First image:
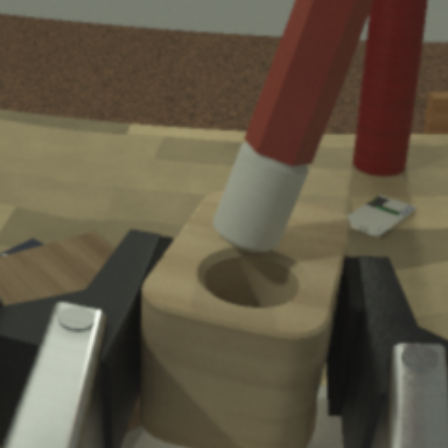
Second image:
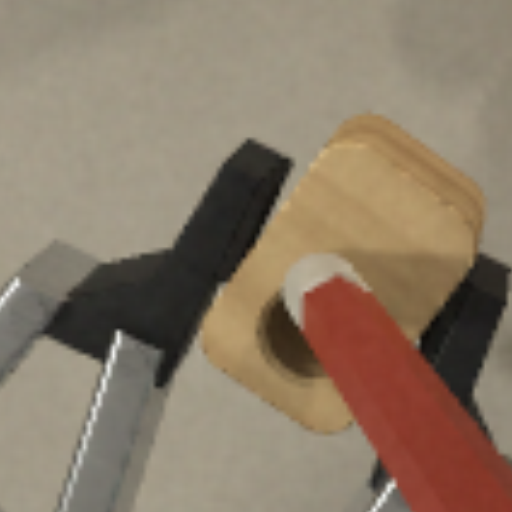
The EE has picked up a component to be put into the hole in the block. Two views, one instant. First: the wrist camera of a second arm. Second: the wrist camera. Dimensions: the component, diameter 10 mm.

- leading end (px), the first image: [243, 237]
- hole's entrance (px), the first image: [252, 275]
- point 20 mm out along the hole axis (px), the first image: [267, 146]
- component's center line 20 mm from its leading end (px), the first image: [292, 114]
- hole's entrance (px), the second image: [313, 334]
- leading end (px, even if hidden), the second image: [319, 288]
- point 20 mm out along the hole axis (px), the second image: [294, 373]
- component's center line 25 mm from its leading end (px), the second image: [351, 333]
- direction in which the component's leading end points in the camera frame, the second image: [-0.27, -0.32, 0.91]
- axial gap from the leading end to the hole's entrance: 2.0 mm
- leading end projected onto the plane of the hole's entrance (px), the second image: [321, 285]
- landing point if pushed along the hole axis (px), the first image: [242, 249]

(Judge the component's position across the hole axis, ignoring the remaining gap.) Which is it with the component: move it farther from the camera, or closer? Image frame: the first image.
Move it closer to the camera, 6.6 mm.

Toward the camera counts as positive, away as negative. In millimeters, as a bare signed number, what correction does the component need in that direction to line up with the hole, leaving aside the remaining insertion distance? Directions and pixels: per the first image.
6.6

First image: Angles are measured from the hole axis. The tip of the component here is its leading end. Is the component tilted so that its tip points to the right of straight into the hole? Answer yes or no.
no

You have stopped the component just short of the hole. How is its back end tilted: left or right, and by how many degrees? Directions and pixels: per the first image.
Right, 14.0°

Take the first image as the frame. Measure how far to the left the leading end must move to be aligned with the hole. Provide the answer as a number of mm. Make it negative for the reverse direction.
-1.8

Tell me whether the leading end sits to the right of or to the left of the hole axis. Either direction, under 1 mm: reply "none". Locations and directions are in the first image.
left

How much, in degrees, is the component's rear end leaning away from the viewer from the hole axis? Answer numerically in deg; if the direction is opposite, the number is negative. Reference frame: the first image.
+6.5

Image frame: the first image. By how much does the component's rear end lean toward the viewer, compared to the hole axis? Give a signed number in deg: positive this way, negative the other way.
-6.5
